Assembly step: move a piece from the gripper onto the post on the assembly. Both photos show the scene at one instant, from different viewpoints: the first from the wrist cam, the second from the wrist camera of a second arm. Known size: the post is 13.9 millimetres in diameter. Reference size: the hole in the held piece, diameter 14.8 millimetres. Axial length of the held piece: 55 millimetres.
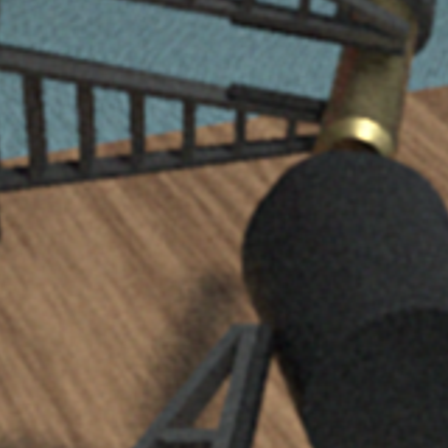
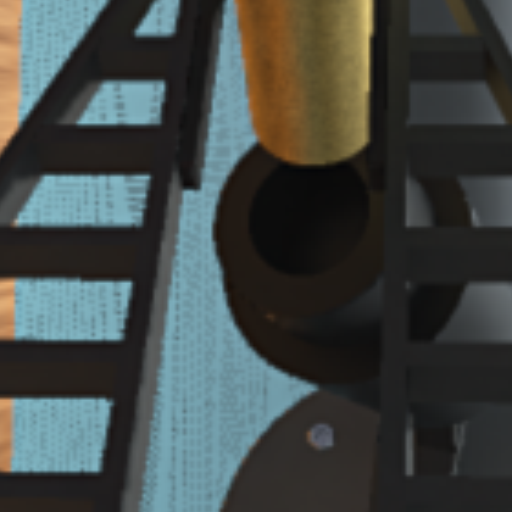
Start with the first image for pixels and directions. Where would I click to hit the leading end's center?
(335, 221)

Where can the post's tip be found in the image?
(354, 160)

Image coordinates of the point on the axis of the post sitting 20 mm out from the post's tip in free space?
(339, 233)

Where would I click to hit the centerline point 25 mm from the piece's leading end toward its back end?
(364, 291)

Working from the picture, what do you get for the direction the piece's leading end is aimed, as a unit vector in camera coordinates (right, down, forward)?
[-0.25, -0.48, 0.84]

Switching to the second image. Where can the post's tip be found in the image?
(316, 124)

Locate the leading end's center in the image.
(308, 213)

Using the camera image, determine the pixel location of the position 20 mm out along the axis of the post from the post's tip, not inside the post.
(325, 230)

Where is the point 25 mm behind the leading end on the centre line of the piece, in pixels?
(373, 276)

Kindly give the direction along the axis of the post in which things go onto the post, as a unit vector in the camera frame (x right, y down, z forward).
[-0.03, -0.72, -0.69]

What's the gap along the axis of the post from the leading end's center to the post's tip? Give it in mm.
15 mm

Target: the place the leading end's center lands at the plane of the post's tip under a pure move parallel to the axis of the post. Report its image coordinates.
(300, 131)

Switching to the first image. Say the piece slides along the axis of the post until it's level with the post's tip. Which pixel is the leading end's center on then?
(347, 167)

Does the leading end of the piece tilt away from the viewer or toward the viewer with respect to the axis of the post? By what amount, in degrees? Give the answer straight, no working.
17 deg away

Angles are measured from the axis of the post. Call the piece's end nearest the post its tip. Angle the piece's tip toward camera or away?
toward

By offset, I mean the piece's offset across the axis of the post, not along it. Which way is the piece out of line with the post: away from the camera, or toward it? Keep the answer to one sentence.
It is out of line away from the camera.

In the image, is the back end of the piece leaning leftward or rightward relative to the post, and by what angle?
Rightward, 14°

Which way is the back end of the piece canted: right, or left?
It's canted right.
